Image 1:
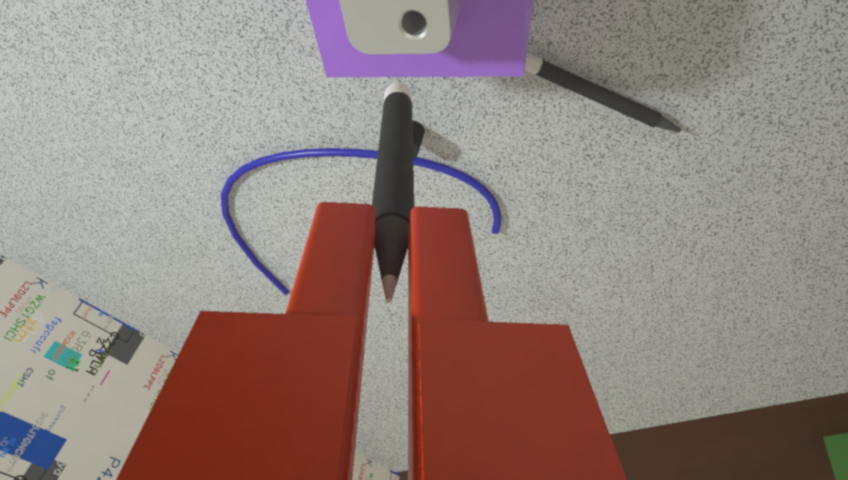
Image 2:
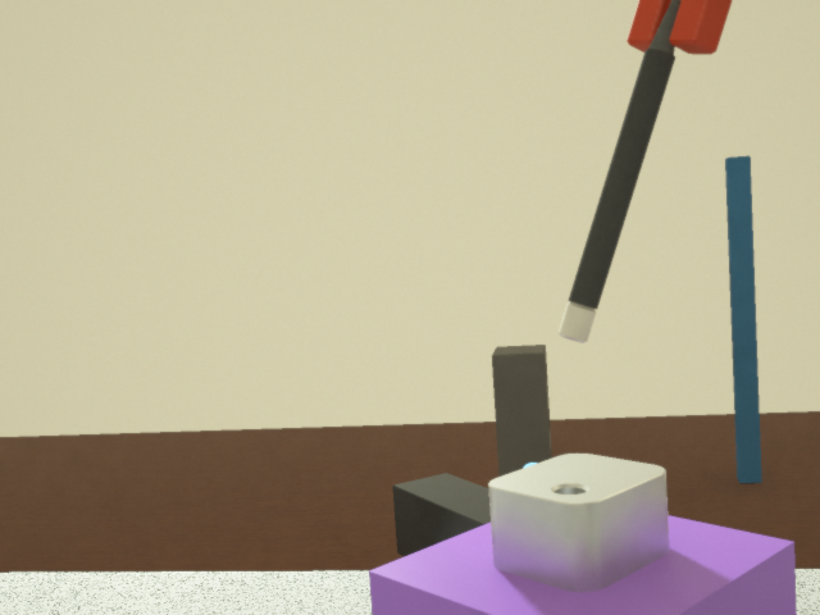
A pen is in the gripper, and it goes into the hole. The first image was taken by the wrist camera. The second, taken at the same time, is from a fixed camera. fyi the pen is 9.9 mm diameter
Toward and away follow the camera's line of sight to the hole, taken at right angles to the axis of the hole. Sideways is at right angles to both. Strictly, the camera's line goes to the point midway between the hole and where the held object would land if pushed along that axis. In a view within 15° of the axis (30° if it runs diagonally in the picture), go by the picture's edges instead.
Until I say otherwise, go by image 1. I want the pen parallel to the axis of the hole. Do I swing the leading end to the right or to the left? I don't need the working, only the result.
Right

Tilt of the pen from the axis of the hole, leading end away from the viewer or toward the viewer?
Away

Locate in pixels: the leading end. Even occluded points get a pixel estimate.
[398, 95]

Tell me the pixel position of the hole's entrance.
[413, 24]

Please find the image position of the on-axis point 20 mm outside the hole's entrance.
[403, 48]

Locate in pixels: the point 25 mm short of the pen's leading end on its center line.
[397, 118]

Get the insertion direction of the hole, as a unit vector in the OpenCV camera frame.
[0.19, -0.73, 0.66]

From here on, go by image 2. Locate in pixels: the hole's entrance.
[570, 489]

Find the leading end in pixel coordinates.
[571, 339]

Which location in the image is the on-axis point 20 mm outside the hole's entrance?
[566, 431]

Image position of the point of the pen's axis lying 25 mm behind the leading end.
[594, 266]

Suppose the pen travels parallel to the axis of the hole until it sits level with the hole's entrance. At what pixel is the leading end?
[580, 492]

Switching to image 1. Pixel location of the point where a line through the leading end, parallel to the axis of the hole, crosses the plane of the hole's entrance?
[424, 26]

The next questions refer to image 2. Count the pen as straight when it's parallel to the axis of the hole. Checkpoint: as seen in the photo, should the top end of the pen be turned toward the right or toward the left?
left
